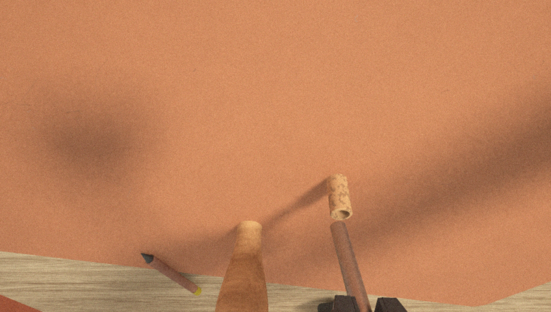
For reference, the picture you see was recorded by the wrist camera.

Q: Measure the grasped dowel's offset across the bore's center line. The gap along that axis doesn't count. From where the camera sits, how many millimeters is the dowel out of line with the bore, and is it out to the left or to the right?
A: 3 mm, to the left

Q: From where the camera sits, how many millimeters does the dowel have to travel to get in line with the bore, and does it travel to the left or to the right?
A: 3 mm, to the right

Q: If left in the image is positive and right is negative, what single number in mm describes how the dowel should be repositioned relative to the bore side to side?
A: -3 mm

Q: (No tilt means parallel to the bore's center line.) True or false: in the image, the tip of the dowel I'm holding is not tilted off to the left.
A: False

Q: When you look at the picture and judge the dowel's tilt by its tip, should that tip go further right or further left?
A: The tip should go further right.

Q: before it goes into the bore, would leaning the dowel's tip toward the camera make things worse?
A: no

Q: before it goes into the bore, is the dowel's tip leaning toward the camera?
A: no

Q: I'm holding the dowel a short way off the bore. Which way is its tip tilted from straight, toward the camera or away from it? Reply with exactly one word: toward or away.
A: away
